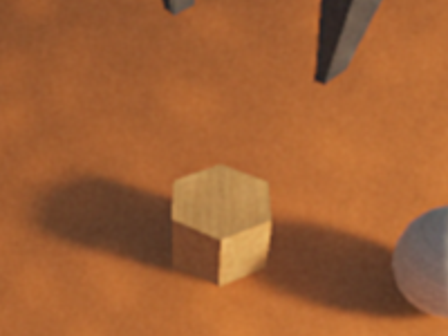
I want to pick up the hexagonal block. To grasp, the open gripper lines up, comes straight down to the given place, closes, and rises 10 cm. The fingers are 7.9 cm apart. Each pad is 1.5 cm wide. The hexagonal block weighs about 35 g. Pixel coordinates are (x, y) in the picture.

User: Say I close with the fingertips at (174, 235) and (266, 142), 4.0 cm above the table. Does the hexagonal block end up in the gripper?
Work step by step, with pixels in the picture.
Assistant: Way in: clear.
Between the pads: nothing. They close 0.8 cm short of it.
Answer: No
